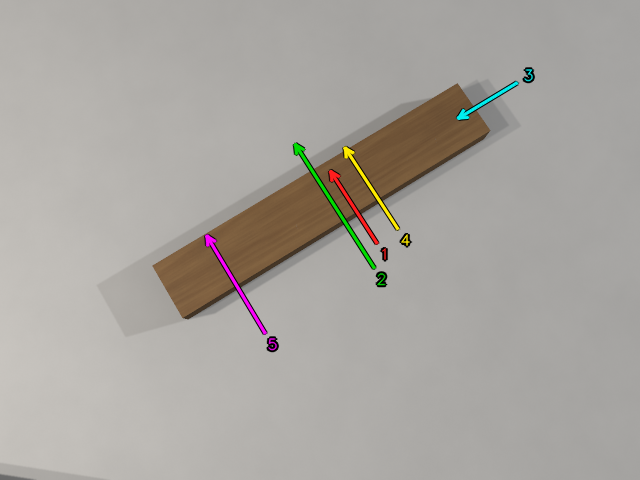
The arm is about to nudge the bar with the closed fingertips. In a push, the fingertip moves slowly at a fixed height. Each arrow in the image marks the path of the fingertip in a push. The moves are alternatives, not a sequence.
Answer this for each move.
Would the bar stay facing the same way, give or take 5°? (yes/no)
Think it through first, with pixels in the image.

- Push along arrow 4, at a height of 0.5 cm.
Center of mass: (324, 200)
Path: (397, 228) to (345, 148)
Looking along the push, its line passes 3.4 cm right of the center of mass.
Pushing on the right turns it counterclockwise.
Answer: no

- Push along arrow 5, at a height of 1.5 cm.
Center of mass: (324, 200)
Path: (264, 332) to (207, 236)
Looking along the push, its line passes 8.3 cm left of the center of mass.
Pushing on the left turns it clockwise.
Answer: no
